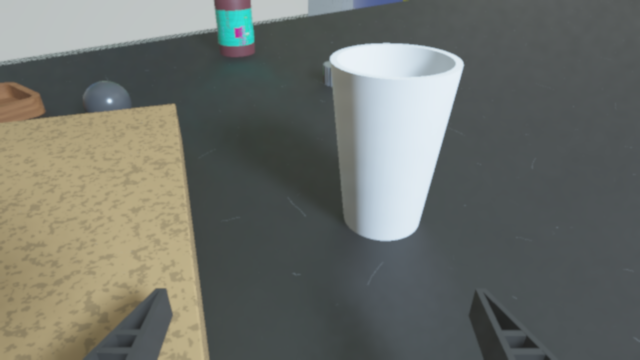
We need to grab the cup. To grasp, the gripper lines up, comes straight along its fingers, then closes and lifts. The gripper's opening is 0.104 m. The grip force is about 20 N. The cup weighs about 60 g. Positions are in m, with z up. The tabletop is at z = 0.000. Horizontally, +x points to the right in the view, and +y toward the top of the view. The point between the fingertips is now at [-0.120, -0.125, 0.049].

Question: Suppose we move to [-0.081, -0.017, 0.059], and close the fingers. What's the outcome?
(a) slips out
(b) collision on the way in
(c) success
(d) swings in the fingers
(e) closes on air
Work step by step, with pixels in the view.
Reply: Open fingertips: [297, 139] and [486, 139]
Their height above the table: 0.059 m
Way in: clear.
The fingers overlap it by 0.022 m from their tips.
Width at the pads: 0.056 m
Once gripped, the pads press on it about 20° from head-on.
Weight: about 60 g
Center of mass: [387, 148]
The pads can hold that.
Answer: c

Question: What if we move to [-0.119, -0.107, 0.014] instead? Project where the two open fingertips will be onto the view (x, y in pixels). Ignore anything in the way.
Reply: [200, 327] and [446, 328]

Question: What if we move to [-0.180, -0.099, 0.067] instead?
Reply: [20, 214] and [298, 215]

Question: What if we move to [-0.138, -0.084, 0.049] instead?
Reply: [155, 228] and [399, 228]

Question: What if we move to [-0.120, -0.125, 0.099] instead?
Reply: [137, 177] and [504, 178]

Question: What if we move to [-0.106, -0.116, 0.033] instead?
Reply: [222, 313] and [494, 314]

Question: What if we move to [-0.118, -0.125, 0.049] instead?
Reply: [175, 301] and [477, 302]
